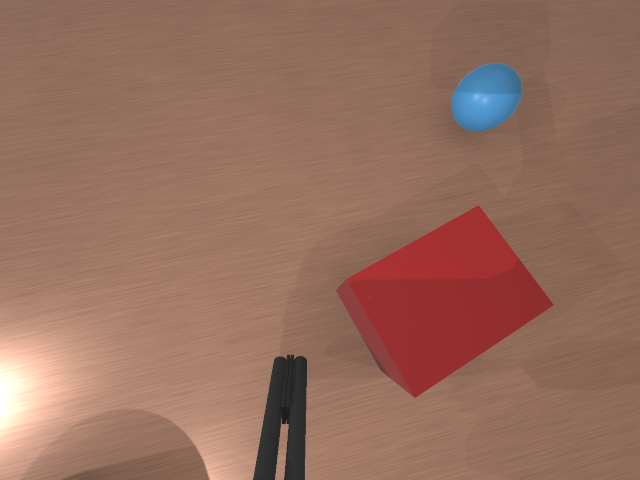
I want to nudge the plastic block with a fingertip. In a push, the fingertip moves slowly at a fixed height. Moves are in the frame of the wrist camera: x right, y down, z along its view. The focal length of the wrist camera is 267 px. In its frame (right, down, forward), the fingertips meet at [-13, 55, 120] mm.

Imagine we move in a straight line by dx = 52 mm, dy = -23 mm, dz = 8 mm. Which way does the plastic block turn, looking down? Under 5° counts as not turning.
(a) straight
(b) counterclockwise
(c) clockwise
a

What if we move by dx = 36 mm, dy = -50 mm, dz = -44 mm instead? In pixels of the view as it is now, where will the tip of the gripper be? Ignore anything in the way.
[397, 259]

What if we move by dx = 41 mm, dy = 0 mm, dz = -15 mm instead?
[388, 379]
